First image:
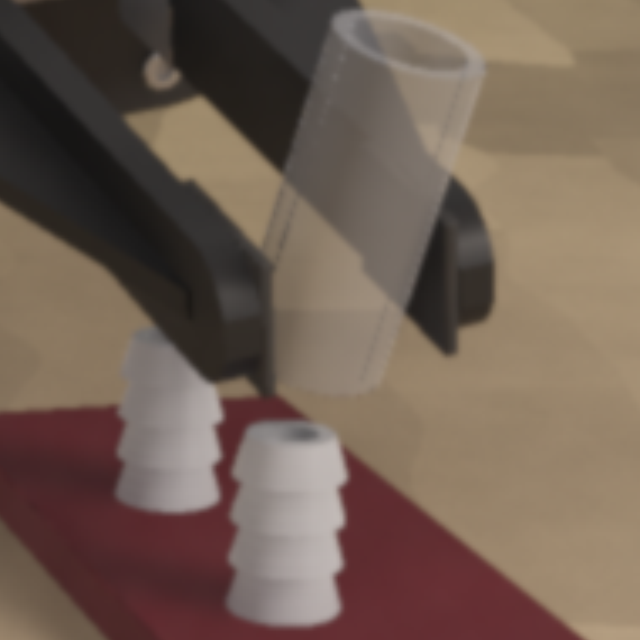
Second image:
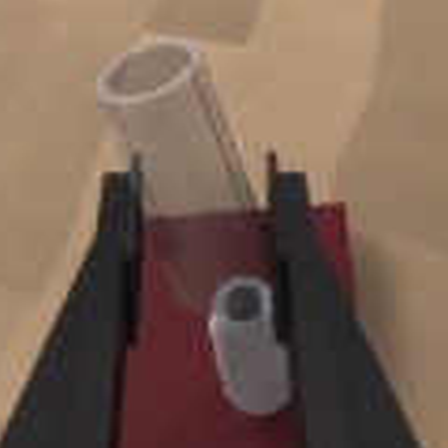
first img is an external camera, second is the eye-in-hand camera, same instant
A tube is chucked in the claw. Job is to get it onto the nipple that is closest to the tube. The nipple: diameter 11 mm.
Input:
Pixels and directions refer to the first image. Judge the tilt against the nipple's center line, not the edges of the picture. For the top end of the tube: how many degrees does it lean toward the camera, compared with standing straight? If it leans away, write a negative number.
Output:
+9°
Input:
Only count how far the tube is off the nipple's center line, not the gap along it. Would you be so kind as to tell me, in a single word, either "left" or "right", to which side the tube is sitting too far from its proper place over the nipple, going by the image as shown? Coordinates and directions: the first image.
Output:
right
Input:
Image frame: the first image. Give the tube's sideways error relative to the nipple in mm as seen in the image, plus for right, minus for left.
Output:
+1.1 mm
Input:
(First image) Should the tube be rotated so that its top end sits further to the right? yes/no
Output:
no
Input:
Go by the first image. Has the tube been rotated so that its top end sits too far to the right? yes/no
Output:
yes
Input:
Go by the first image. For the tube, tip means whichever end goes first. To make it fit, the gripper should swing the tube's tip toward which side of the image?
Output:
Right
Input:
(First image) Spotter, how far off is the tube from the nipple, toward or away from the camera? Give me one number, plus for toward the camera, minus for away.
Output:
-1.0 mm
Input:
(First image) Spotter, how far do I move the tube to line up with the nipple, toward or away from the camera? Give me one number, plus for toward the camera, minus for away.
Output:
+1.0 mm
